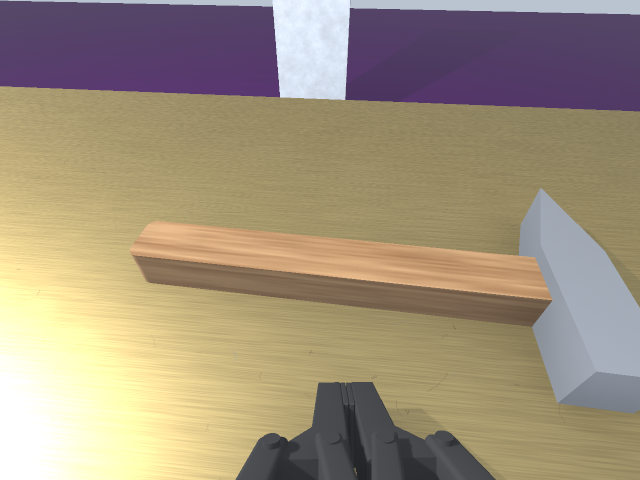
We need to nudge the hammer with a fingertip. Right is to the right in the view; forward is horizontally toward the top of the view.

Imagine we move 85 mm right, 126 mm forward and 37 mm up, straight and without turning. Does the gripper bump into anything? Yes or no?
Yes
